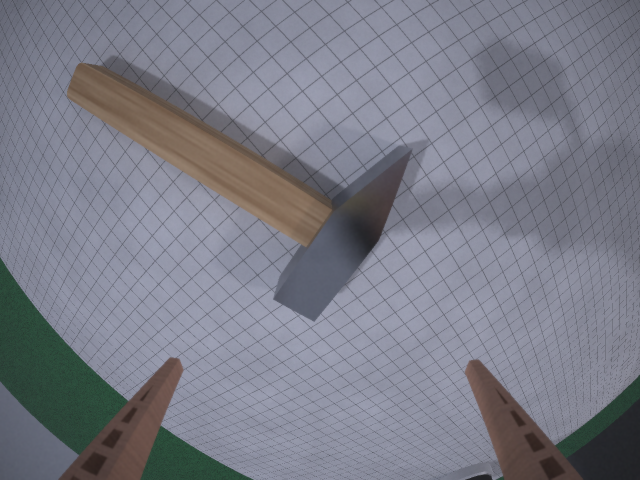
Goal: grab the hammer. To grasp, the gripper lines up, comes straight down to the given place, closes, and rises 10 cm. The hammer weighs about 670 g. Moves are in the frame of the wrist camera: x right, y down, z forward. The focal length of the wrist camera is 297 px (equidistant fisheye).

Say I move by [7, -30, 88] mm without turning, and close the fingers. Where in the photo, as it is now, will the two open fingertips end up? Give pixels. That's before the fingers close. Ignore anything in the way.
[248, 266] and [416, 267]

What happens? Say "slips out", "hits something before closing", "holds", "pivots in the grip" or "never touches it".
pivots in the grip

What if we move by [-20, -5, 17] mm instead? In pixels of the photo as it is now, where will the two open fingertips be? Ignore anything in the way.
[156, 335] and [405, 345]

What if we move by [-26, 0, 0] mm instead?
[127, 355] and [401, 374]
